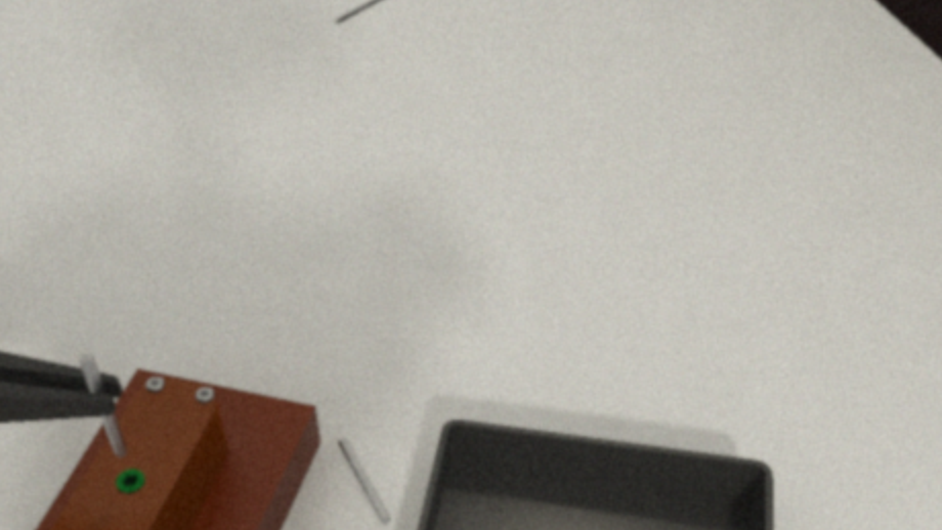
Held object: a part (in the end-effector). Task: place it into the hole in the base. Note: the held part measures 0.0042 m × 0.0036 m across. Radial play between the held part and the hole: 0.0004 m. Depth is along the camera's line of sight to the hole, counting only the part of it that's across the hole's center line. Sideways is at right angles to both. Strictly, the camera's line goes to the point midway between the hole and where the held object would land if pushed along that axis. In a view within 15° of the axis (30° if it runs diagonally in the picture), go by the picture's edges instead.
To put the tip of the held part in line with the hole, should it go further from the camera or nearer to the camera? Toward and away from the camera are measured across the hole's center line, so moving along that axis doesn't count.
further
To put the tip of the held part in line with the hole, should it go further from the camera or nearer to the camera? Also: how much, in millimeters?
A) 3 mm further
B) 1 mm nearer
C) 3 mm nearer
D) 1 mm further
A
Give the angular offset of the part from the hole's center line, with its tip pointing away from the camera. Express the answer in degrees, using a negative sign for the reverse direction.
0
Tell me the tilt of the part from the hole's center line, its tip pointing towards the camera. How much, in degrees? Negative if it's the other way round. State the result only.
0
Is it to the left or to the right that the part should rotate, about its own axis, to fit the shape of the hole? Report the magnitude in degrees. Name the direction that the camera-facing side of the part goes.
Hard to tell from this view: somewhere between 48° left and 0°. A closer look or another angle would help.
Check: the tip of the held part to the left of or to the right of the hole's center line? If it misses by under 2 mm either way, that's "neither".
neither
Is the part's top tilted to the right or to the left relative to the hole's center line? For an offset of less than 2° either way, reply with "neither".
neither
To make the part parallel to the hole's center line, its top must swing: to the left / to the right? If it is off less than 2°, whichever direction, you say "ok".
ok
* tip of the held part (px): (122, 452)
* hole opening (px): (130, 480)
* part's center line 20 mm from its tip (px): (105, 409)
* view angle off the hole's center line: 41°
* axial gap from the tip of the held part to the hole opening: 17 mm
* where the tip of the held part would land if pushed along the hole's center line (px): (135, 486)
